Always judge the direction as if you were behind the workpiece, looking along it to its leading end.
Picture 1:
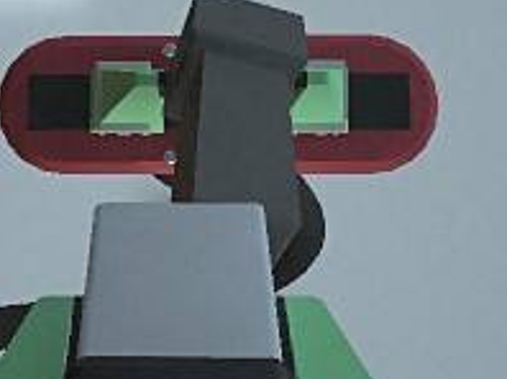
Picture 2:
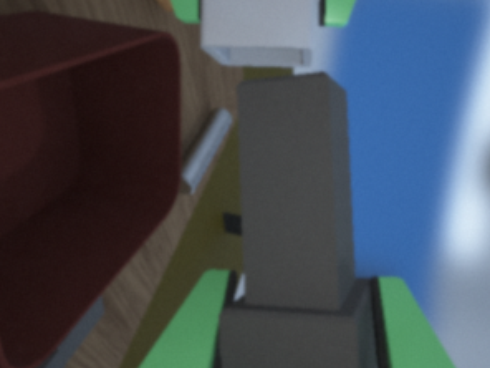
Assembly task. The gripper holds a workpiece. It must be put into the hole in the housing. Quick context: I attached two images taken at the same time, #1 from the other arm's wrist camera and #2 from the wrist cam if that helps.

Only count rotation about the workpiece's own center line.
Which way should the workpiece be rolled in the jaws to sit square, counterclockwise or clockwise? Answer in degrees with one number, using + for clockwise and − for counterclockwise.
16.0

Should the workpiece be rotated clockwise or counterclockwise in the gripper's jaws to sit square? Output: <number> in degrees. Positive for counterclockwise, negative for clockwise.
-16.0
